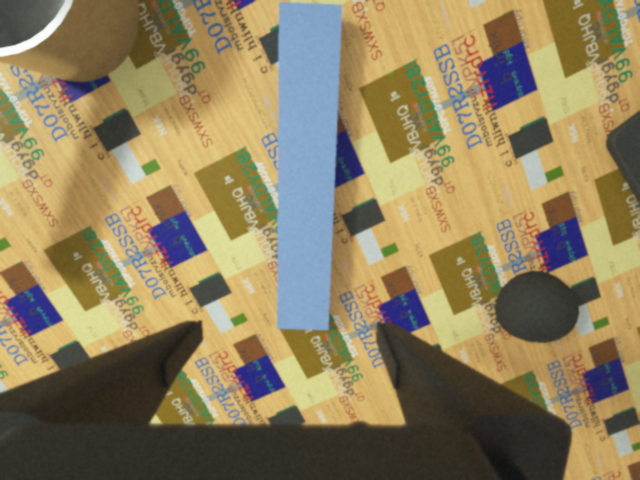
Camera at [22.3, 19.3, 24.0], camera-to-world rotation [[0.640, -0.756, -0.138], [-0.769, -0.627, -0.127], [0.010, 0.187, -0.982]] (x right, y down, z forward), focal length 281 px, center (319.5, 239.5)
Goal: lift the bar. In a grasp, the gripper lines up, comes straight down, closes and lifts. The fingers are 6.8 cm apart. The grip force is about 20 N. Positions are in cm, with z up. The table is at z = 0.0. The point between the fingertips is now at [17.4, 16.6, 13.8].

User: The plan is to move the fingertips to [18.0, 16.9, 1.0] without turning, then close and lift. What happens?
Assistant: It's held firmly, and lifts cleanly.

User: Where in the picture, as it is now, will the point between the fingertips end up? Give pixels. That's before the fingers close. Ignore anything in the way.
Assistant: [305, 246]

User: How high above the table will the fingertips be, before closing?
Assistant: 1.0 cm

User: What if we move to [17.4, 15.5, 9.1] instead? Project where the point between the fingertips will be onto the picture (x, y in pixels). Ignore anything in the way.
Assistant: [312, 299]

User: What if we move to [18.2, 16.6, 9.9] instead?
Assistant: [306, 282]

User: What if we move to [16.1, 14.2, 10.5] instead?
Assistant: [316, 343]

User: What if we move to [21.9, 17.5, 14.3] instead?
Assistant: [347, 229]

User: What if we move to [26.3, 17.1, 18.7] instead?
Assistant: [557, 91]

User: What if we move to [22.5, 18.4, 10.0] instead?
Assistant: [333, 195]

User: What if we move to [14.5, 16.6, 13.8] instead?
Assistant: [246, 380]

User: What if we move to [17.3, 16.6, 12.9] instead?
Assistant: [290, 321]
